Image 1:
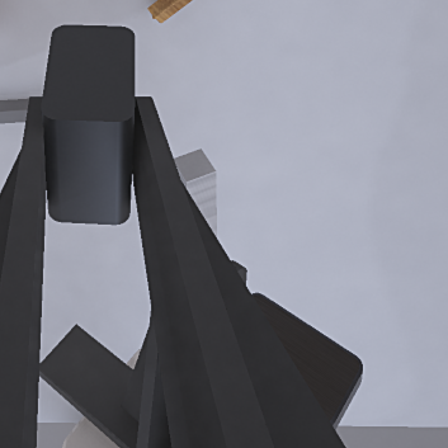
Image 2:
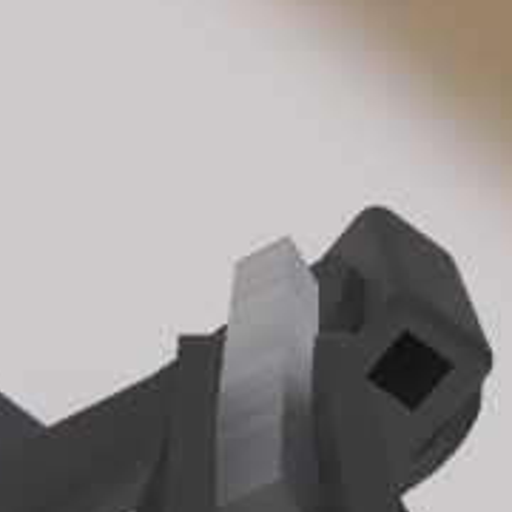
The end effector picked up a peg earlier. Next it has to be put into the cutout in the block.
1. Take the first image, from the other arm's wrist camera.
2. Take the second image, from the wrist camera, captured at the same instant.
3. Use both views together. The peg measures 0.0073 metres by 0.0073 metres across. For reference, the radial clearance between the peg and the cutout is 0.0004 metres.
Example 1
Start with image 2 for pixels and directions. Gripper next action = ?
Swing the peg's back end 3.6 degrees right and 4.8 degrees farther from the camera, pivoting on its leading end. Turn it 23.1 degrees counterclockwise, as seen from its back end. Move the peg 13 mm right and 18 mm farther from the camera. Then push it straight in.
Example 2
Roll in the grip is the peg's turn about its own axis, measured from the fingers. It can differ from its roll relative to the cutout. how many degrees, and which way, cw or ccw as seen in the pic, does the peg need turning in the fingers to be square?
29.5° cw
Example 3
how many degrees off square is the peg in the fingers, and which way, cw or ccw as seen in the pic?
29.5° ccw
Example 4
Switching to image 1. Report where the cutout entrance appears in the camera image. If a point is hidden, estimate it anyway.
(95, 157)
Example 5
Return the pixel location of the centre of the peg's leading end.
(193, 164)
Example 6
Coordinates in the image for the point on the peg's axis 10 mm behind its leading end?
(195, 193)
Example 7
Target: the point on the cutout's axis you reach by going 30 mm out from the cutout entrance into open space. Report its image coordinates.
(95, 238)
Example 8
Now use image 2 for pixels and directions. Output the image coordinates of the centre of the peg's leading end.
(277, 273)
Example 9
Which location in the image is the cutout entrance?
(409, 370)
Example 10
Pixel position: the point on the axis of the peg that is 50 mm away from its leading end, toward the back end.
(266, 457)
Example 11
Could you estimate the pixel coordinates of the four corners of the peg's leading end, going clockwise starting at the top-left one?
(235, 261), (289, 234), (318, 285), (265, 312)
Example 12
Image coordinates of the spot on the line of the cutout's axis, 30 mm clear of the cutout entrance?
(447, 497)
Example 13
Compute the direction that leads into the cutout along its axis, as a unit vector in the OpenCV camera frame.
[-0.03, -0.33, 0.94]
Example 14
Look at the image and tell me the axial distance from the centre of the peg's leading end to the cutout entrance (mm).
2 mm
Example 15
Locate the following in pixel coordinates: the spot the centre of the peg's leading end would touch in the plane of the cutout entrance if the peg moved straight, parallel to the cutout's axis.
(275, 265)
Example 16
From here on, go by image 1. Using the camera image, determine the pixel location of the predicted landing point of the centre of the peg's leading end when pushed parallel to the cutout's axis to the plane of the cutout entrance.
(194, 157)
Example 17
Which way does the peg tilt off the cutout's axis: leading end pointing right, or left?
Left
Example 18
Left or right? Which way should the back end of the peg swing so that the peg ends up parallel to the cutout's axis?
Left
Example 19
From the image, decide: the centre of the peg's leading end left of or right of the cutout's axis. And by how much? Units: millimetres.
Right, 22 mm
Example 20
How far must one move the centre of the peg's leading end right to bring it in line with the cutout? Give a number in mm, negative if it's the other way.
-22
